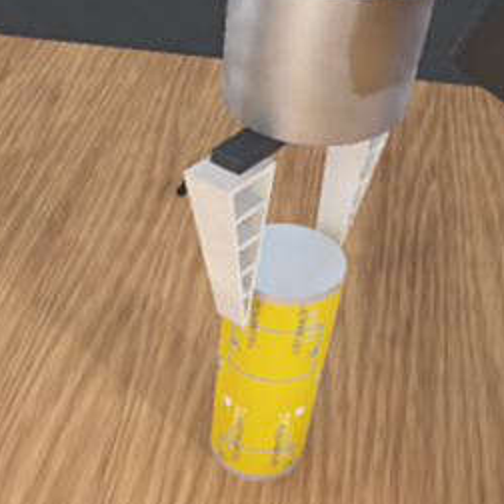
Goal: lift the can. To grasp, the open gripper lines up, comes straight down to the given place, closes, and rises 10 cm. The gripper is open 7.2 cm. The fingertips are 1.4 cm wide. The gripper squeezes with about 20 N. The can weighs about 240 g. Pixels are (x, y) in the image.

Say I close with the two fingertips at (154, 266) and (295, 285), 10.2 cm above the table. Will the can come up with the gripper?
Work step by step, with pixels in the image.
Way in: a finger hits the can at (307, 242).
Answer: No.
